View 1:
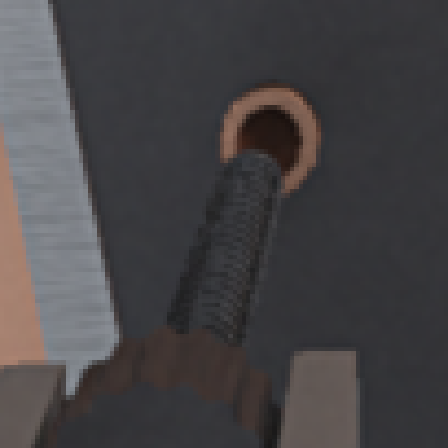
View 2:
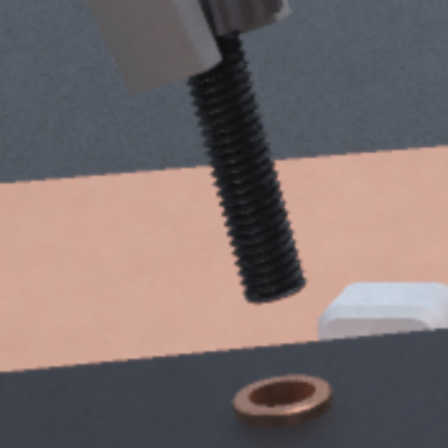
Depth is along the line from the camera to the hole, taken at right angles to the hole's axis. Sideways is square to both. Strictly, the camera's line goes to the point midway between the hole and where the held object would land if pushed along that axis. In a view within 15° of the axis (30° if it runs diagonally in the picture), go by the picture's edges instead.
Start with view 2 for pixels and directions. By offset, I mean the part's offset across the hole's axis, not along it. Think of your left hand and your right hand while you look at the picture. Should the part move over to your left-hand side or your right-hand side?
It should move over to the left-hand side.

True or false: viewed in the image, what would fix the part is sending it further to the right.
False

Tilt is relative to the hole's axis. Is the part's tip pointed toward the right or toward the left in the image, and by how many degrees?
Toward the right, 8°

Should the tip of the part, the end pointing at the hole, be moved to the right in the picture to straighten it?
No

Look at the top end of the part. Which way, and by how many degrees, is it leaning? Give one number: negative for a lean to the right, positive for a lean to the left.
+8°

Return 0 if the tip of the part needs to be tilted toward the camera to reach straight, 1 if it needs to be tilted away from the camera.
1

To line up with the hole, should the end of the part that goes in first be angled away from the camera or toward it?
away
